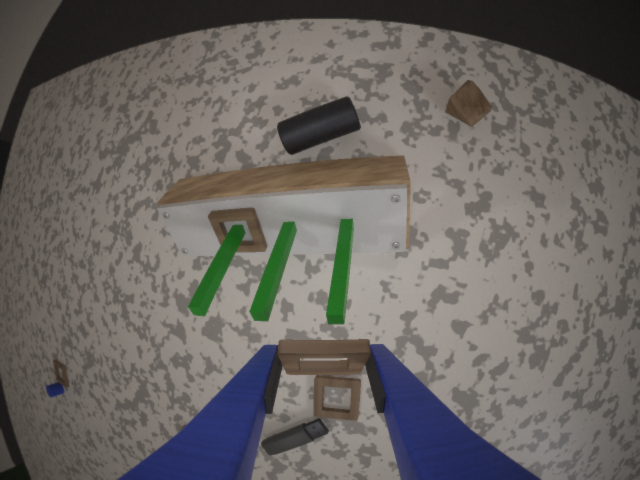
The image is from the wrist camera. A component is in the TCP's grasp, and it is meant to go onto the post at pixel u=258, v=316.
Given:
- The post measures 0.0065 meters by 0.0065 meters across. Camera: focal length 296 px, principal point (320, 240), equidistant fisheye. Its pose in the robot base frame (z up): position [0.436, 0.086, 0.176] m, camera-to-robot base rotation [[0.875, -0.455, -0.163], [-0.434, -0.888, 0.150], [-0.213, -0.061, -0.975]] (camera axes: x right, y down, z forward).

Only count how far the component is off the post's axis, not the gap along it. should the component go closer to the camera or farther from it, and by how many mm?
farther from the camera, 10.5 mm
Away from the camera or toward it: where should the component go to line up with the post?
Away from it
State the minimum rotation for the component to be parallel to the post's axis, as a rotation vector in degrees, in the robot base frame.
[-12, 1, -4]
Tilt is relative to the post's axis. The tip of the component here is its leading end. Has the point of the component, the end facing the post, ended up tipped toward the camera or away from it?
Toward the camera
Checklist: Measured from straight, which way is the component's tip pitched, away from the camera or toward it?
The tip is pitched 8° toward the camera.
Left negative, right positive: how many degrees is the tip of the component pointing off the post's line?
-10°
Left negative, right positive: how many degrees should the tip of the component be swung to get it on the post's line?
10°
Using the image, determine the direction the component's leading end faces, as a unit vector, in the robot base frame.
[0.24, 0.78, -0.58]
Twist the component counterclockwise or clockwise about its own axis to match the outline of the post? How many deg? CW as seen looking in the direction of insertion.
10° counterclockwise
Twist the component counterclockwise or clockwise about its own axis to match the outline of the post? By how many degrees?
10° counterclockwise
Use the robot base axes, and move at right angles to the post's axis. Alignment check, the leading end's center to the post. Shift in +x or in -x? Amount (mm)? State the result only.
26.6 mm -x
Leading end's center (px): (323, 353)
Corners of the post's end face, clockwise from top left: (249, 311), (263, 312), (268, 321), (254, 320)
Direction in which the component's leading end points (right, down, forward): [0.00, -0.77, 0.64]
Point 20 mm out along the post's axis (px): (245, 358)
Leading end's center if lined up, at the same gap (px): (248, 347)
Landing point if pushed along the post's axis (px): (329, 319)
